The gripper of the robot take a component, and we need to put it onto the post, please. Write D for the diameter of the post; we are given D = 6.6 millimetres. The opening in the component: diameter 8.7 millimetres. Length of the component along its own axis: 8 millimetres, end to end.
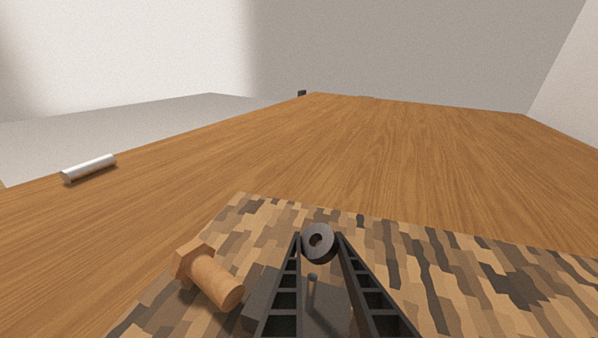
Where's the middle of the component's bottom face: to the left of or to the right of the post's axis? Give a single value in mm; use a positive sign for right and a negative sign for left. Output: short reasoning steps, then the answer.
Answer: Lower end at (321, 246), post at (312, 276)
Gap along the axis ≈ 17.8 mm
Pushed straight on, it lands at (319, 266)
Its miss has a component of 5.3 px right
Scale that way ≈ 1.63 px/mm
Offset = 5.3 / 1.63 = 3.3 mm
Answer: 3.3
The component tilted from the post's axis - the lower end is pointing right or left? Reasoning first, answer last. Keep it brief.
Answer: Lower end at (321, 246)
10 mm back along its center line: (314, 238)
If it were straight, that would be at (323, 233)
The difference has a component of 8.5 px left
At about 1.75 px/mm, that's 8.5 / 1.75 = 4.9 mm
Its back end leans asin(4.9 / 10) = 29° that way, so its lower end points right
Answer: Right
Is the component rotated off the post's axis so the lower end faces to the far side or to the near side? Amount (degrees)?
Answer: Far side, 19 degrees
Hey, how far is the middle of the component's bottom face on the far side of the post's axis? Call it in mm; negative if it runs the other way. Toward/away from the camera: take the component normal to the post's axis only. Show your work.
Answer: Lower end at (321, 246), post at (312, 276)
Gap along the axis ≈ 17.8 mm
Pushed straight on, it lands at (319, 266)
Its miss has a component of 11.0 px to the far side
Scale that way ≈ 1.36 px/mm
Offset = 11.0 / 1.36 = 8.1 mm
Answer: 8.1
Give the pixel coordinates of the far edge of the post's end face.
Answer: (313, 272)
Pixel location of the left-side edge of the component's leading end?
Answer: (305, 247)
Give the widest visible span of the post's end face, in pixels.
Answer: 11 px
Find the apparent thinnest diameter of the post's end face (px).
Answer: 9 px
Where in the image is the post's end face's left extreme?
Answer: (307, 275)
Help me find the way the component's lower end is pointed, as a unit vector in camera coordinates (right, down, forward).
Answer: [0.49, 0.66, 0.57]
